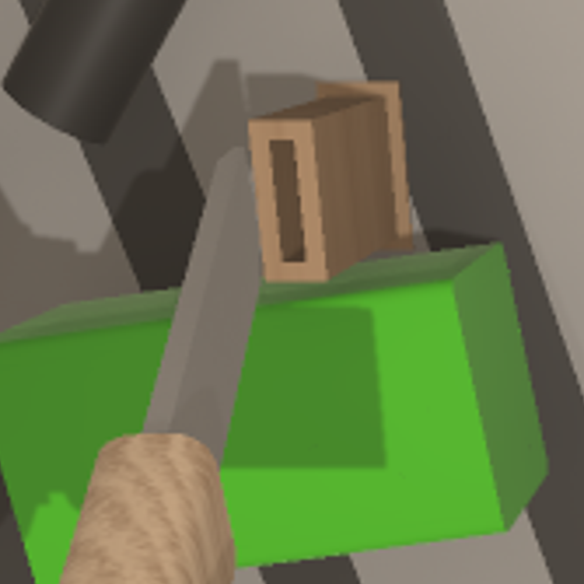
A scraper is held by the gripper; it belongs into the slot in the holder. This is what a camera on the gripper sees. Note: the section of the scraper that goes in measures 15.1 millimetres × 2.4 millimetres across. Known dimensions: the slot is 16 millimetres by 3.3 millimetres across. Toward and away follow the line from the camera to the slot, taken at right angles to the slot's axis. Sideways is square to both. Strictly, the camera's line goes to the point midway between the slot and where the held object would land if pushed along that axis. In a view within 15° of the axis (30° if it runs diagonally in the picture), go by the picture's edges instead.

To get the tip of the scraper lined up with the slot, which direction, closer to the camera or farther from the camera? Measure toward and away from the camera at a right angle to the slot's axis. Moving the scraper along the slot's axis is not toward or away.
farther
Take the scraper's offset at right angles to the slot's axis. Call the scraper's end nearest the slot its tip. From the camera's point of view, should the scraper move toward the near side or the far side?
Toward the far side.
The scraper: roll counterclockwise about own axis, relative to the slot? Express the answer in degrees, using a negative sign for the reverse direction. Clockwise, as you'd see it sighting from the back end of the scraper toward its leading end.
-1
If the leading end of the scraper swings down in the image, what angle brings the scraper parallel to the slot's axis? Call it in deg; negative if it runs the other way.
+21
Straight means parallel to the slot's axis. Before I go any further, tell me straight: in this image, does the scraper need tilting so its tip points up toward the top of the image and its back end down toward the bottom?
No
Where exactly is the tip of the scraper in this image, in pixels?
[247, 190]
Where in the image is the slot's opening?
[287, 201]
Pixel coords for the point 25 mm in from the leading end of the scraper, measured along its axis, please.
[222, 292]
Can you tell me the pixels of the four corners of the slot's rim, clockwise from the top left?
[268, 139], [294, 139], [306, 261], [281, 261]
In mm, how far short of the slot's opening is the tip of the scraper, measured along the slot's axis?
29.3 mm
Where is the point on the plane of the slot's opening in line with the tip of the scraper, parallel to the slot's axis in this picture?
[315, 163]
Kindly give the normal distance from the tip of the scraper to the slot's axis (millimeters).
6.5
